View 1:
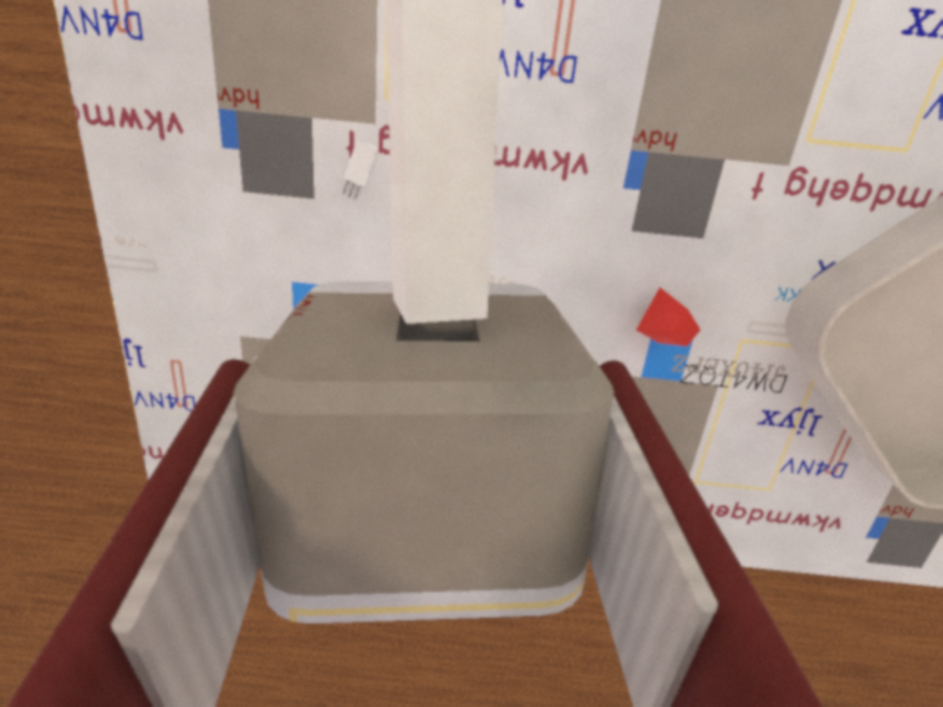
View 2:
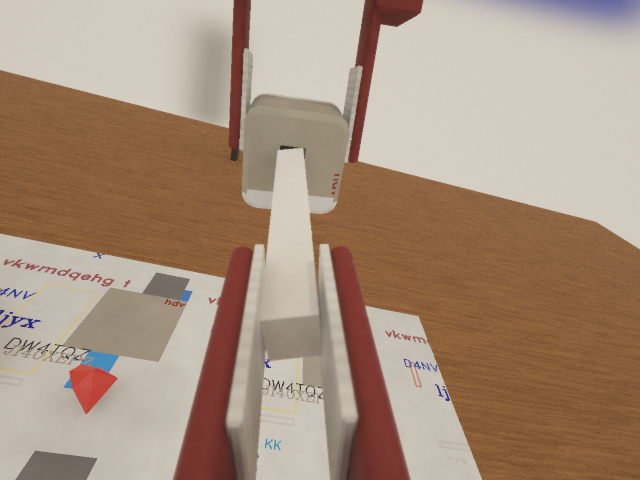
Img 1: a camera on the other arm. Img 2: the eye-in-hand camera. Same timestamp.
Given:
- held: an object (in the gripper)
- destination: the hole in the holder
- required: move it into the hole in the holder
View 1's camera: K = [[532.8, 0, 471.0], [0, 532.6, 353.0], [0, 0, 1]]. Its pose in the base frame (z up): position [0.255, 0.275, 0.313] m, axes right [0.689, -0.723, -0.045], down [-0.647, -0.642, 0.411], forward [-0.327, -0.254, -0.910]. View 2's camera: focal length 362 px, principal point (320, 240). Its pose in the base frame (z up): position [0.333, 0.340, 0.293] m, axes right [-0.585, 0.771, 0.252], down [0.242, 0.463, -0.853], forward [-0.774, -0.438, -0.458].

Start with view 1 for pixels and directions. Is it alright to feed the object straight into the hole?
Not yet. Twist the object 13 deg clockwise, as seen from its tail end. Then push it straight in.

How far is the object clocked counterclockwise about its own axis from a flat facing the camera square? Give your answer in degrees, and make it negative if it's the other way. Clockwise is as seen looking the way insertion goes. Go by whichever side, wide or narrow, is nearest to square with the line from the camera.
14

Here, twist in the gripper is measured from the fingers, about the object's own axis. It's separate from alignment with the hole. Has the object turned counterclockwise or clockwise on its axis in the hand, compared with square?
counterclockwise
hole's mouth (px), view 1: (437, 326)
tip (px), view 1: (438, 308)
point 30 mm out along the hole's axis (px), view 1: (441, 15)
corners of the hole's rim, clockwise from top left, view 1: (400, 313), (474, 314), (480, 341), (395, 341)
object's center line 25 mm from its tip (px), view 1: (440, 50)
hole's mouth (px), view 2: (291, 159)
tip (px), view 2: (291, 161)
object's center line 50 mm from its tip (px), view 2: (292, 234)
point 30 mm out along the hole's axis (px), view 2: (292, 194)
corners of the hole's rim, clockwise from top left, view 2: (280, 145), (306, 148), (303, 172), (278, 169)
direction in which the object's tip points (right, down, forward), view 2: [-0.07, -0.51, 0.86]
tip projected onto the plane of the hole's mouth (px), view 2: (291, 159)
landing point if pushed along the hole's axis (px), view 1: (437, 326)
